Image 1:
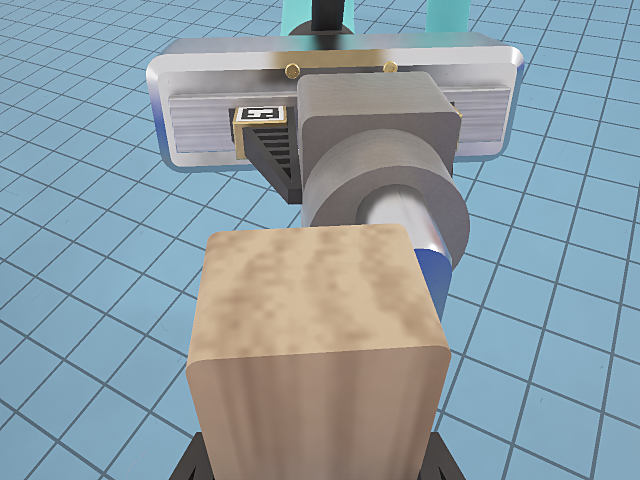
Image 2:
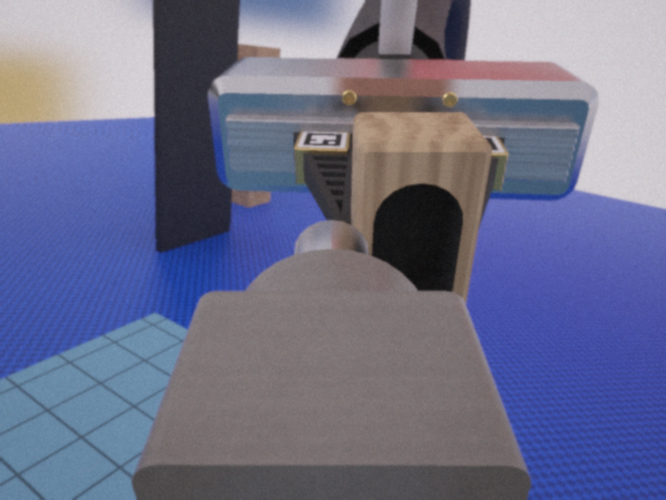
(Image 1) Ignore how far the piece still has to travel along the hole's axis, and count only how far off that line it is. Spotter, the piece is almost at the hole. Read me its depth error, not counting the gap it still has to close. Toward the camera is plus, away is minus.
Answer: -5 mm
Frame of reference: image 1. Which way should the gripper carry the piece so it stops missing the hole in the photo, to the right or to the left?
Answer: It should carry it to the left.
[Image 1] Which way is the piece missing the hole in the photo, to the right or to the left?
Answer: It's missing it to the right.
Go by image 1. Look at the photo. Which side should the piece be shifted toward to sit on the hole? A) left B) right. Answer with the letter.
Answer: A
